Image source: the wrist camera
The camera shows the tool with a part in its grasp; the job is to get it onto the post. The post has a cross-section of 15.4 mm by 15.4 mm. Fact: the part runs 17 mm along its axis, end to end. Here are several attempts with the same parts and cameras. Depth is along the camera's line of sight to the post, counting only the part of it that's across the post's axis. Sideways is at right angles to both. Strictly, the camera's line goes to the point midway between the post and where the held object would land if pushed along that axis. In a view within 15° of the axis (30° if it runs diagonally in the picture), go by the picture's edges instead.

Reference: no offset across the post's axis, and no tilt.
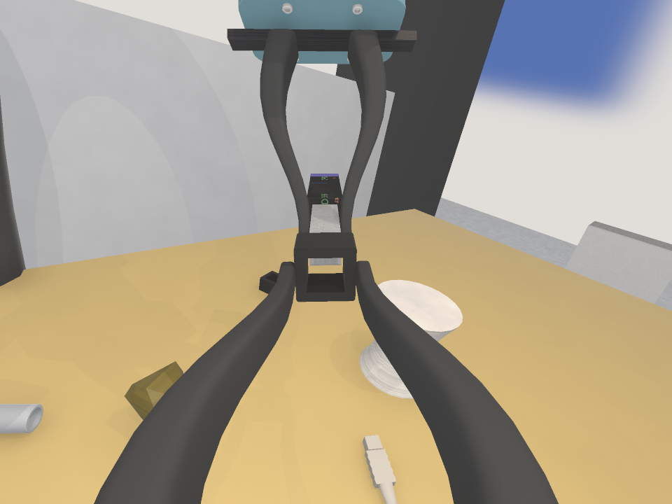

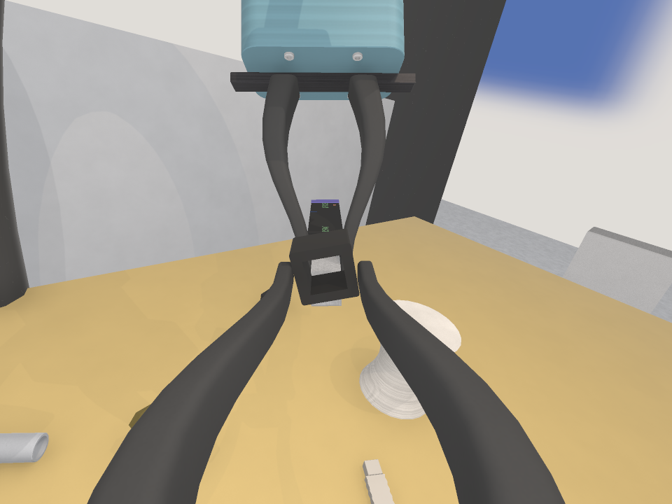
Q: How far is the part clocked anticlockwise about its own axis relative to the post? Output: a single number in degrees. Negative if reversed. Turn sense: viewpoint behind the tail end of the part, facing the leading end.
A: 10
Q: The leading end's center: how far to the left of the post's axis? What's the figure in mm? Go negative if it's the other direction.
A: 0.3
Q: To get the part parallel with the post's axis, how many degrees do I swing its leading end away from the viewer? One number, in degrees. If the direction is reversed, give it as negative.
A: 0

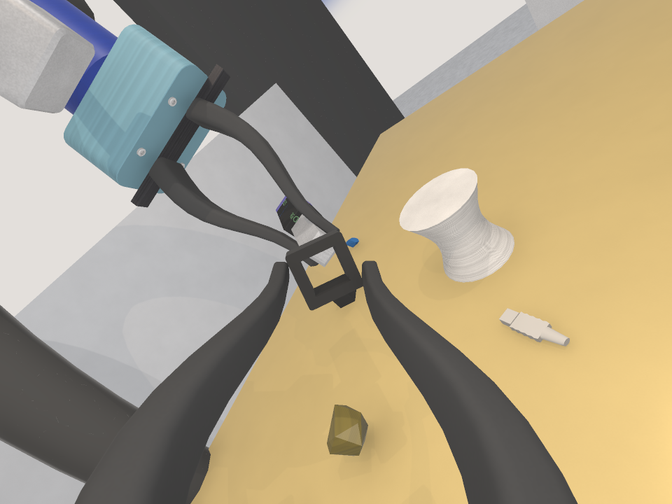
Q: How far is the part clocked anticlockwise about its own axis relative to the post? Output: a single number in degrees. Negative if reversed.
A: -31
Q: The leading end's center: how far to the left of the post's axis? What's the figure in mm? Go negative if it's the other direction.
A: 5.9
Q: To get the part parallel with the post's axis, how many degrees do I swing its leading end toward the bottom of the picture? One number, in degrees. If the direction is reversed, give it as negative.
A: -12

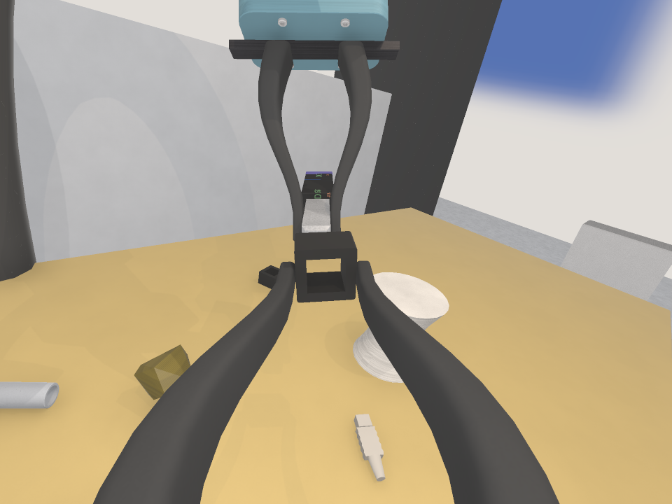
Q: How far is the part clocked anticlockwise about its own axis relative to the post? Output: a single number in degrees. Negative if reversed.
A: 0
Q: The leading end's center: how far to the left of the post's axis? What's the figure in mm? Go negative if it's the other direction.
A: -3.7
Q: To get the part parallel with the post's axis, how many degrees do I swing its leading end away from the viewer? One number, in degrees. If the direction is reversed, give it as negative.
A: 3

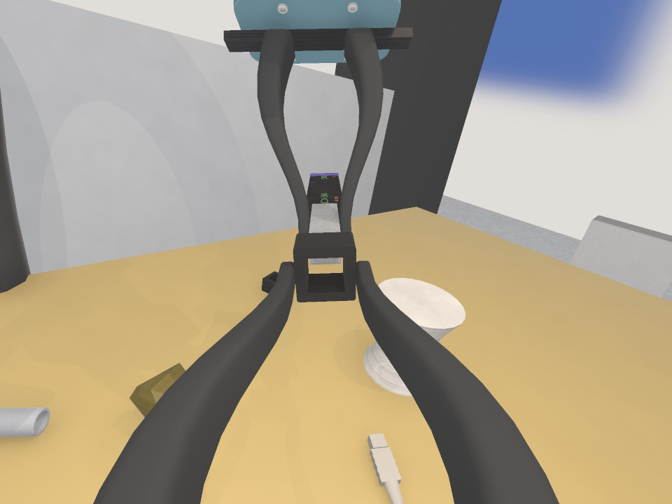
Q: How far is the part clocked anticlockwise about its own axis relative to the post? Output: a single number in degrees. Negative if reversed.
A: 0
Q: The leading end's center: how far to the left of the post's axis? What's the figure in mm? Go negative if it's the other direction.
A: 0.0
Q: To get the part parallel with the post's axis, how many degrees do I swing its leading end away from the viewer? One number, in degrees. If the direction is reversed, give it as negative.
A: 0

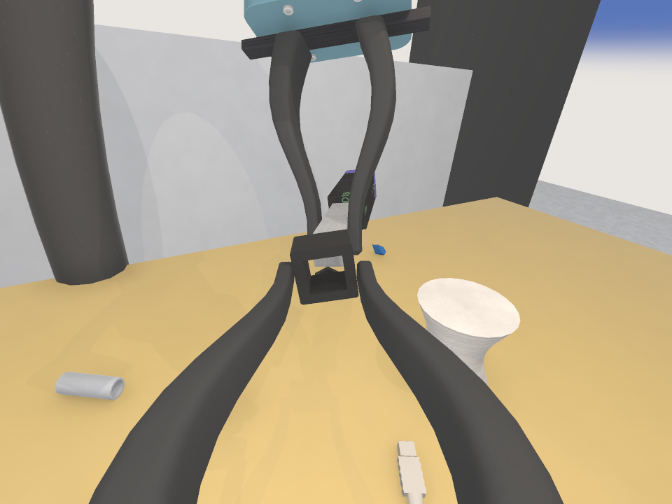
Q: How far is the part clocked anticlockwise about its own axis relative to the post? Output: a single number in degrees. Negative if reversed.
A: 1
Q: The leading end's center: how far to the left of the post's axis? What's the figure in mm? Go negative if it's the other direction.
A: -0.1
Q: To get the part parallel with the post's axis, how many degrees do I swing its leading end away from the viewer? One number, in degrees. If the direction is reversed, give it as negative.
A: -7
